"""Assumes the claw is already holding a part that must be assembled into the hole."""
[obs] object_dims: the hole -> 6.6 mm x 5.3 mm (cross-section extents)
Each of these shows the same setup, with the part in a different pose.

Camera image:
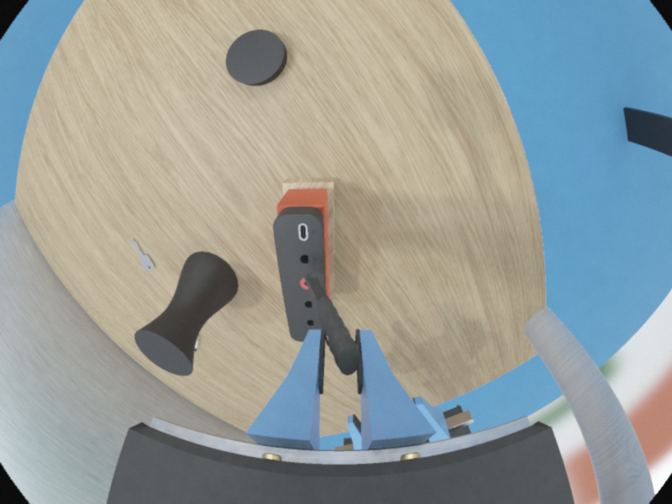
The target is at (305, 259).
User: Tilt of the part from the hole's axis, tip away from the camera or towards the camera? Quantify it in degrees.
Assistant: away, 14.5°

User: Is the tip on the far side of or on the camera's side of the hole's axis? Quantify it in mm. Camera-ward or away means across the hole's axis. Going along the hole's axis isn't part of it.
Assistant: far side, 5.8 mm

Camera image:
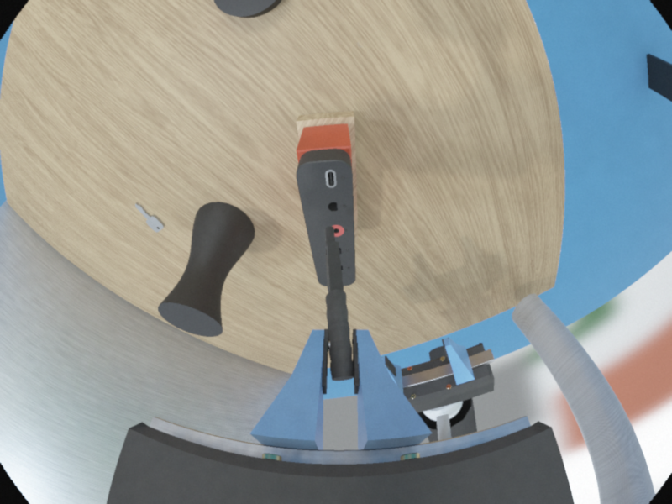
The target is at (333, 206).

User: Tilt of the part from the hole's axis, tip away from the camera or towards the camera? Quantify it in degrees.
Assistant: towards, 6.9°

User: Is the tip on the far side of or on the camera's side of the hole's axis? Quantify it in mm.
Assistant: far side, 1.2 mm

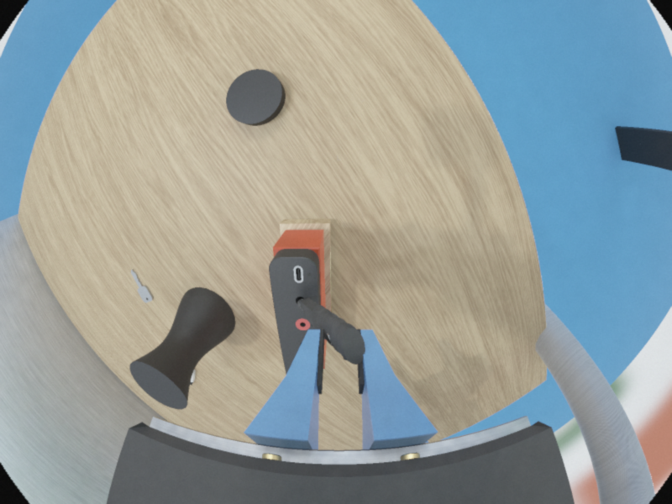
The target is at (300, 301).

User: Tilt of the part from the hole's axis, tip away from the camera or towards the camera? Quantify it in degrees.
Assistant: away, 25.4°

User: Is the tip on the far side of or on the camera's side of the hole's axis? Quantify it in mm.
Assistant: camera's side, 0.6 mm

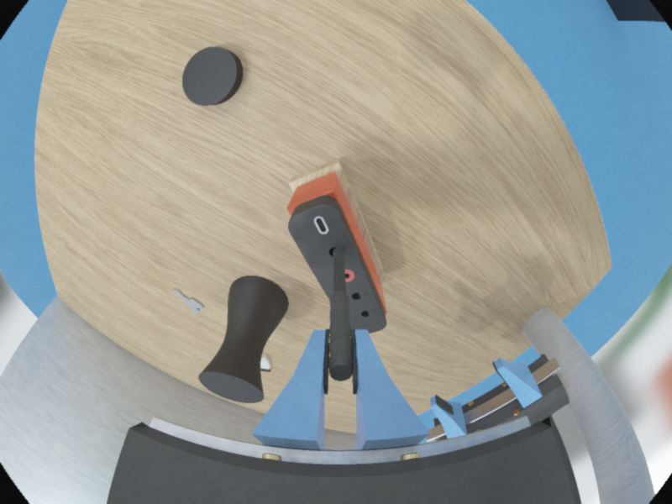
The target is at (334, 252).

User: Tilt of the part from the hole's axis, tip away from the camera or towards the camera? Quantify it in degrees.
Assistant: towards, 3.9°

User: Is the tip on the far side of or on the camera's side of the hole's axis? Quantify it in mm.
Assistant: camera's side, 1.0 mm

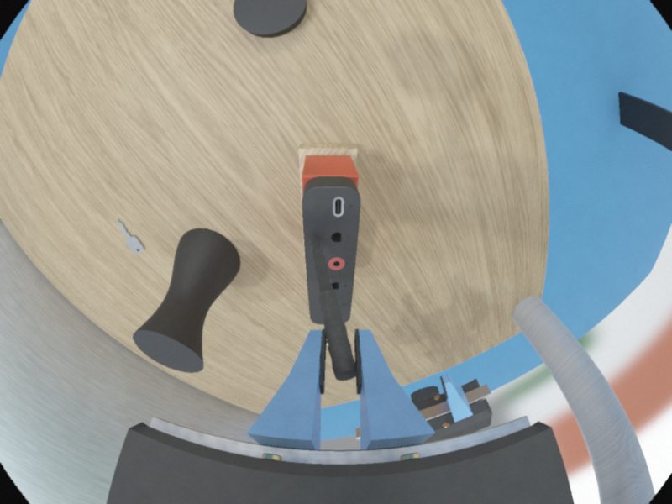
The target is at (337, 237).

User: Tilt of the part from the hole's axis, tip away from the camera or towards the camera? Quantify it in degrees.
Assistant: towards, 8.9°

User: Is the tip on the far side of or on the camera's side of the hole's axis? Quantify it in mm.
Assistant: far side, 0.7 mm

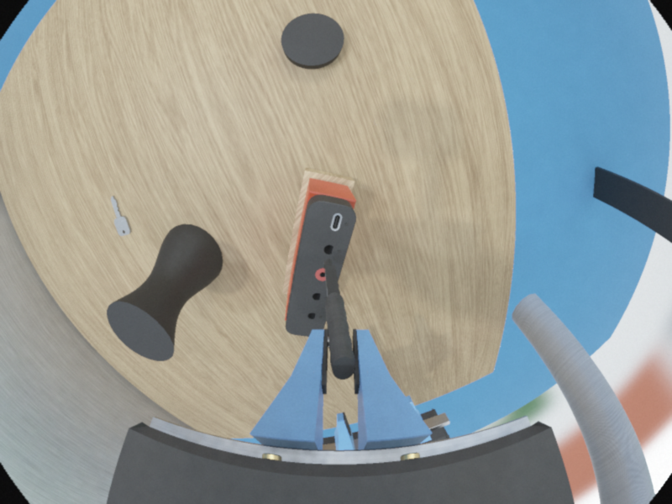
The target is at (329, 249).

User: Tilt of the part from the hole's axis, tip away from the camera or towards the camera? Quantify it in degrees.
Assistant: 0.0°

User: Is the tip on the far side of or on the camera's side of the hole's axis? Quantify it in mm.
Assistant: far side, 3.1 mm

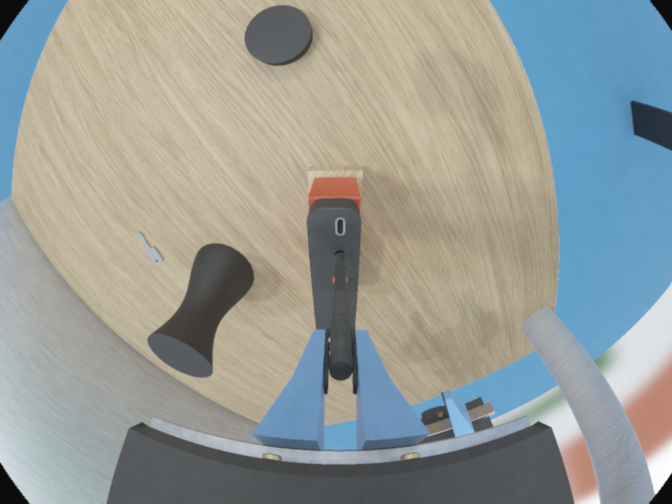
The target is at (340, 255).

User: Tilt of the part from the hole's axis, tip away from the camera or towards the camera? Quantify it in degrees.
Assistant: 0.0°

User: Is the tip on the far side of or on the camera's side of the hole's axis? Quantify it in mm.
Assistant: 0.0 mm

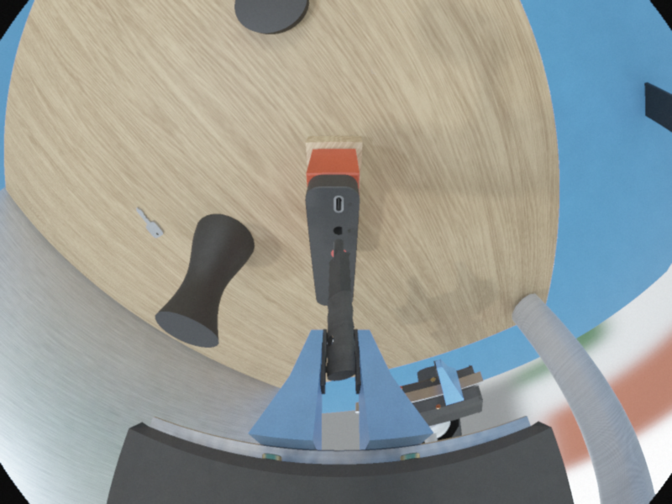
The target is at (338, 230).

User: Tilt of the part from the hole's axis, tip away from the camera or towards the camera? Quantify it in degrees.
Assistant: away, 0.3°

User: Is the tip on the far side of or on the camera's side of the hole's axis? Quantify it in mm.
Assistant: camera's side, 1.2 mm
